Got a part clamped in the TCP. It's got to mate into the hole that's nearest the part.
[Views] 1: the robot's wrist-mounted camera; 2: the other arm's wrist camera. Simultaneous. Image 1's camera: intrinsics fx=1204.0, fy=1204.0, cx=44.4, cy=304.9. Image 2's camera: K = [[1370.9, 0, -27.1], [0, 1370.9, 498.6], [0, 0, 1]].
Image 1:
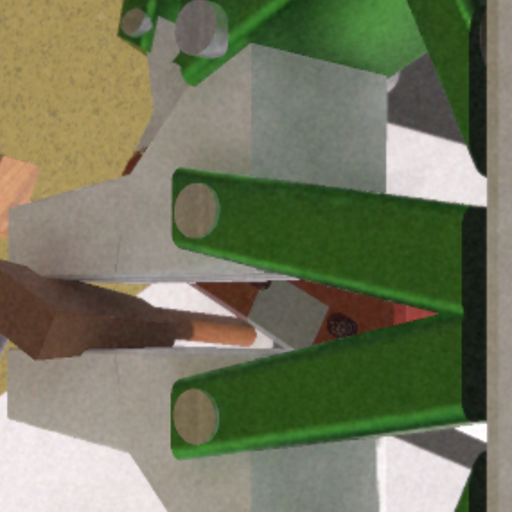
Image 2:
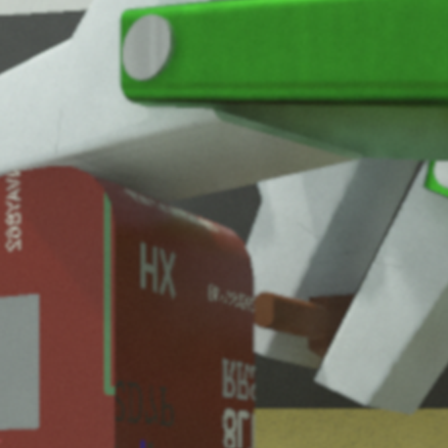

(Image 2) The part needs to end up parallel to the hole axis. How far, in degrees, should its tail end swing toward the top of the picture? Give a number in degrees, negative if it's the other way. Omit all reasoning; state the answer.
-1
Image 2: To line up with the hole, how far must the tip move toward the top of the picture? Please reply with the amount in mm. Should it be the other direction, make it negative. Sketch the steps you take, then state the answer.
Tip at (263, 309), hole at (179, 301)
Gap along the axis ≈ 22.2 mm
Pushed straight in, it lands at (178, 284)
Its miss has a component of 16.6 px toward the top of the picture
Scale that way ≈ 10.1 px/mm
Offset = 16.6 / 10.1 = 1.6 mm
Final answer: -1.6
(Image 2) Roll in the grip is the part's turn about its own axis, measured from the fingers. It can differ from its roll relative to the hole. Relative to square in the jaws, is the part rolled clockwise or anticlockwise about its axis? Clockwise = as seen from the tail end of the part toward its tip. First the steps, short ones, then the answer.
Across its tip, its midline runs from (263, 328) to (263, 291)
Square in the fingers, that would run from (255, 326) to (271, 292)
So it's rolled about 27° clockwise
Final answer: clockwise
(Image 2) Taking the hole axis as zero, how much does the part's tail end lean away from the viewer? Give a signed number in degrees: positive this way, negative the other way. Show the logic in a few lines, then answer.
Tip at (263, 309)
20 mm back along its center line: (334, 326)
If it were straight, that would be at (324, 327)
The difference has a component of 8.6 px toward the viewer
At about 7.59 px/mm, that's 8.6 / 7.59 = 1.1 mm
Its tail end leans asin(1.1 / 20) = 3° that way, so its tip points away from the viewer
Final answer: -3
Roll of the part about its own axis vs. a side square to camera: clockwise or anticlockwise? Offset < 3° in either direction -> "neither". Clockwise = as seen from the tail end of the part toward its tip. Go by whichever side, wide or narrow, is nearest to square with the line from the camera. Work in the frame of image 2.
clockwise
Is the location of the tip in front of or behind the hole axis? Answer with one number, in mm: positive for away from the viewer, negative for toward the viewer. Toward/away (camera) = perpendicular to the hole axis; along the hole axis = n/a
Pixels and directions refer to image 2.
0.7
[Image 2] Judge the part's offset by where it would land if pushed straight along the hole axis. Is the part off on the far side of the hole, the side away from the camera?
Yes
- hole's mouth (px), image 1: (342, 327)
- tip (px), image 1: (242, 332)
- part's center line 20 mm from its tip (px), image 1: (126, 318)
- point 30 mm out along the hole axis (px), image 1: (187, 322)
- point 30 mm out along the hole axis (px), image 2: (289, 332)
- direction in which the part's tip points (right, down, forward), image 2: [-0.61, 0.00, -0.79]
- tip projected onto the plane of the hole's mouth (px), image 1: (352, 334)
